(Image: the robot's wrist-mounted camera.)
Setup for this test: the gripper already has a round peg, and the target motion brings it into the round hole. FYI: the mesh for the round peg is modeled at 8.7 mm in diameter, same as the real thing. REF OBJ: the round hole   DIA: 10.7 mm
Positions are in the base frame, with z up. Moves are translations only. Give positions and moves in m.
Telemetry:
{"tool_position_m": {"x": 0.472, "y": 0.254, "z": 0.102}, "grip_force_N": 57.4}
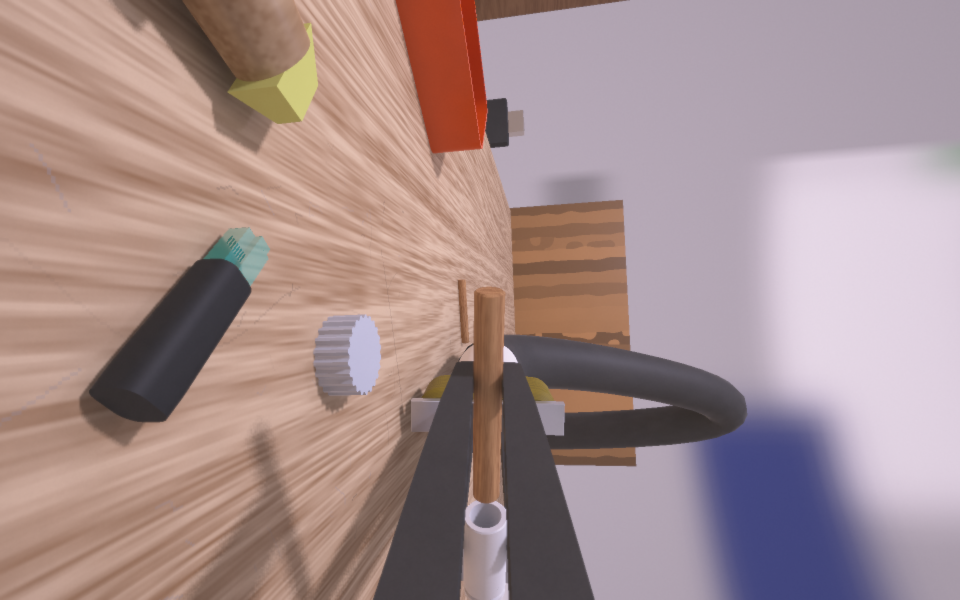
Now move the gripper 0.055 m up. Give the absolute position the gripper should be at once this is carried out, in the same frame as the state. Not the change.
{"x": 0.472, "y": 0.254, "z": 0.157}
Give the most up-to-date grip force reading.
57.4 N
